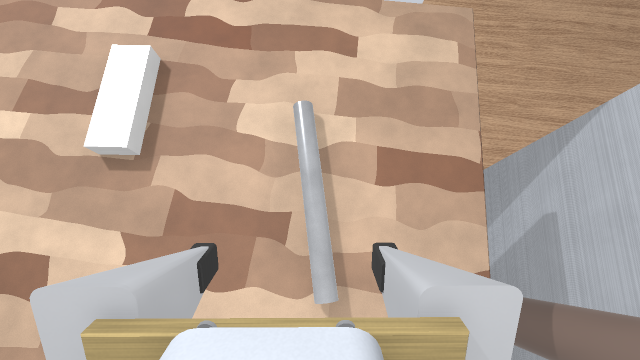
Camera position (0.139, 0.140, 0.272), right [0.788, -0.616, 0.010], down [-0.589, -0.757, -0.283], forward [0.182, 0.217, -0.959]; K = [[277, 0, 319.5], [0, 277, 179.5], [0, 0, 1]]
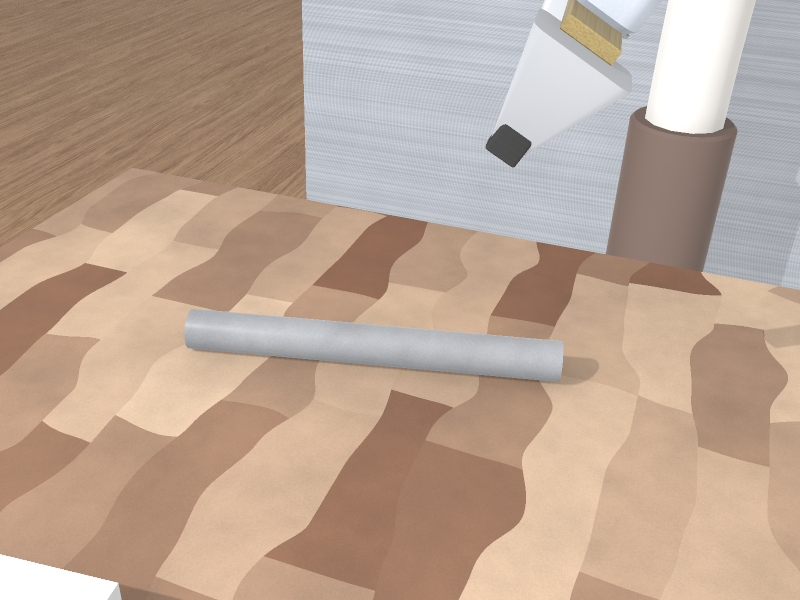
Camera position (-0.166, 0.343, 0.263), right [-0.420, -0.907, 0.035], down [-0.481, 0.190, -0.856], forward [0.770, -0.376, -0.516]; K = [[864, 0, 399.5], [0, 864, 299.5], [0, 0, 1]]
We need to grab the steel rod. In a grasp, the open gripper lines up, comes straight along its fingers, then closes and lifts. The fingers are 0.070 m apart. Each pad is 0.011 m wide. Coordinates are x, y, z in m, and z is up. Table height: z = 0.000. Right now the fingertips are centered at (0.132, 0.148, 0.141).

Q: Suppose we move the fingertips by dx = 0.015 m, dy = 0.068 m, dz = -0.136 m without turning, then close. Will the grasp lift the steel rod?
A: No

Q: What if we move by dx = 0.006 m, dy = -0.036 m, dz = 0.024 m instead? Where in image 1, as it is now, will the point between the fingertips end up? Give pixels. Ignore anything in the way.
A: (364, 328)

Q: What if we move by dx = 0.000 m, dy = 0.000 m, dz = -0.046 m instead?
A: (300, 257)
